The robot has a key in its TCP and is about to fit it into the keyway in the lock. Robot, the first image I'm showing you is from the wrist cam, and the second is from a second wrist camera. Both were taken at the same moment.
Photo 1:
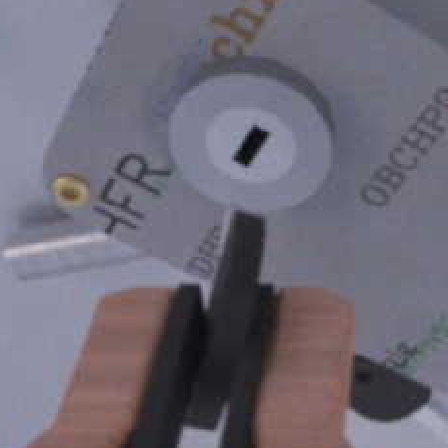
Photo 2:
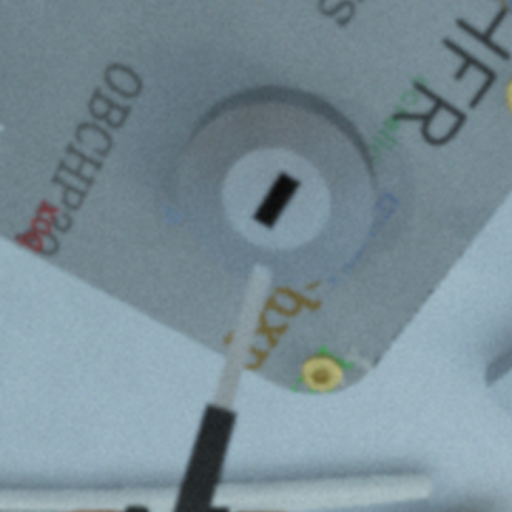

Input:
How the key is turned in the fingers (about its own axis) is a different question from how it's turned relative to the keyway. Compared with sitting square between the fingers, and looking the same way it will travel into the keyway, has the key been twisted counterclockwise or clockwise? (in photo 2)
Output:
clockwise
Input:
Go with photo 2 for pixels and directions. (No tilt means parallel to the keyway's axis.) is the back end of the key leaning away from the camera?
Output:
yes
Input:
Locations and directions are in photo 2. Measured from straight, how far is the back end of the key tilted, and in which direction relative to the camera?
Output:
17.5°, away from the camera
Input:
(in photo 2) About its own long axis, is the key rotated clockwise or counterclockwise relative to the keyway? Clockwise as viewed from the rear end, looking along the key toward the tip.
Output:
counterclockwise
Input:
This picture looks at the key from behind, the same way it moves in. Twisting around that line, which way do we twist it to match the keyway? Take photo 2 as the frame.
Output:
Clockwise.
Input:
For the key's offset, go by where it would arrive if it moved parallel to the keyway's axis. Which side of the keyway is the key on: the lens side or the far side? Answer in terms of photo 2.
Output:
the far side
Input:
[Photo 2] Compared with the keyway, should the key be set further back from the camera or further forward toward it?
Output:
Further forward
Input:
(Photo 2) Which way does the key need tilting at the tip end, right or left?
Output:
Left
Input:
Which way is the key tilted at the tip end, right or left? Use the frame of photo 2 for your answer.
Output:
Right
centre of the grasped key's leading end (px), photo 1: (235, 208)
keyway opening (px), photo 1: (251, 146)
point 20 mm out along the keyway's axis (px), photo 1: (228, 237)
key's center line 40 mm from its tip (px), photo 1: (220, 362)
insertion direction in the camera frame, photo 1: [0.01, -0.68, 0.73]
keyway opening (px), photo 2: (276, 200)
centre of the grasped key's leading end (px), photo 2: (261, 272)
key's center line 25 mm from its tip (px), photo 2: (202, 468)
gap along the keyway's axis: 15.0 mm
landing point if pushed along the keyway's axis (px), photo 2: (275, 206)
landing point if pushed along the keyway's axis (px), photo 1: (251, 141)
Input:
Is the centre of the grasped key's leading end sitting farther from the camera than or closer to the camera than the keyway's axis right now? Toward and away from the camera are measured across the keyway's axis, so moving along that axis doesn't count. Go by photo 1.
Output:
closer
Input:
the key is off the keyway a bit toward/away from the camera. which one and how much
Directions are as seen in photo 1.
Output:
toward, 0.7 mm
